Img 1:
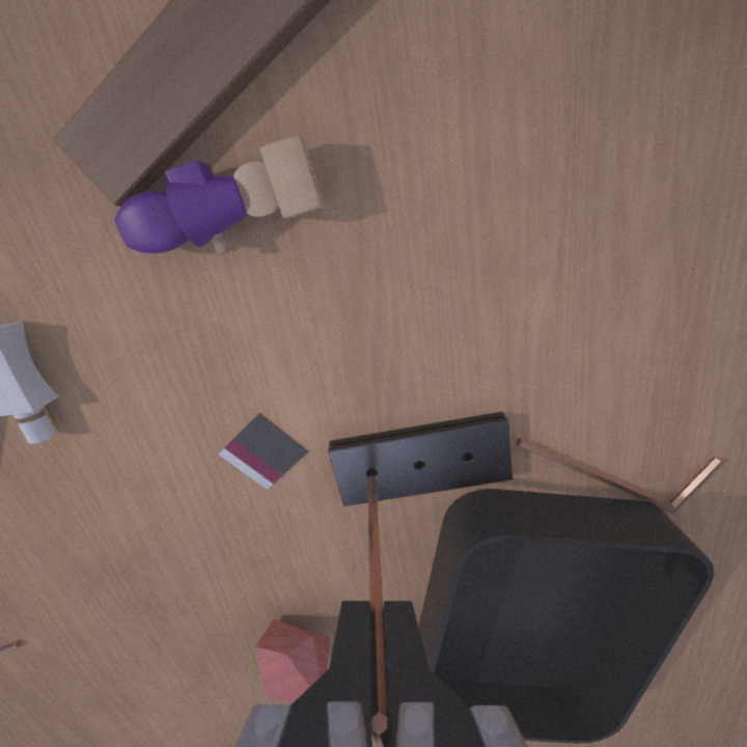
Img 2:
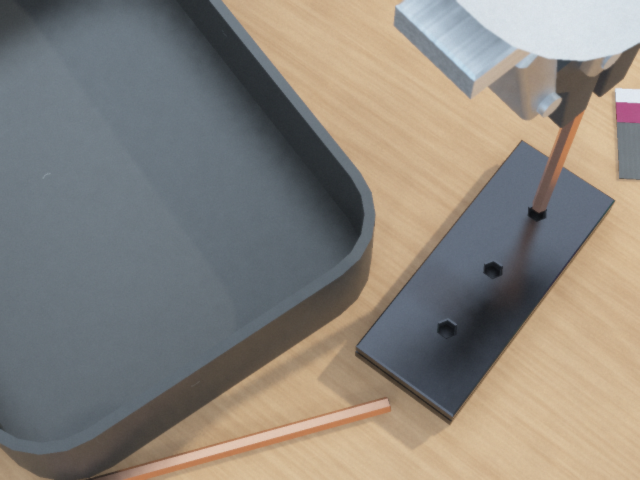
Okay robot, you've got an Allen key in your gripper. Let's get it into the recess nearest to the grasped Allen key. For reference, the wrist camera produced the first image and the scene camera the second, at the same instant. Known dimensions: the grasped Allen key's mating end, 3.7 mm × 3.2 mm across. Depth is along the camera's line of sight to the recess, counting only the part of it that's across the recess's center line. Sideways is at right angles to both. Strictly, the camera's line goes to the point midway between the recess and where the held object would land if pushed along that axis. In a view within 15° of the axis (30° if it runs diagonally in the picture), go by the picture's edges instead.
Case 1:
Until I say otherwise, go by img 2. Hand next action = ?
It's lined up and straight, so guide it straight in.
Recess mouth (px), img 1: (371, 473)
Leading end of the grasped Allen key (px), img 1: (372, 479)
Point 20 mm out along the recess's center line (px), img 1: (372, 509)
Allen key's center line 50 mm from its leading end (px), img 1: (376, 598)
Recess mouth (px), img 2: (537, 212)
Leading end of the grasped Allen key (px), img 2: (539, 206)
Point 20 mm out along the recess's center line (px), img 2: (551, 174)
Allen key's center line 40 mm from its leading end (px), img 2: (570, 124)
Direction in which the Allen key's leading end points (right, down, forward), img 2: [0.01, 0.40, 0.92]
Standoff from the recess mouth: 3 mm
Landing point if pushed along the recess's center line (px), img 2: (536, 212)
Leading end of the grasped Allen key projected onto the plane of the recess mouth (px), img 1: (371, 473)
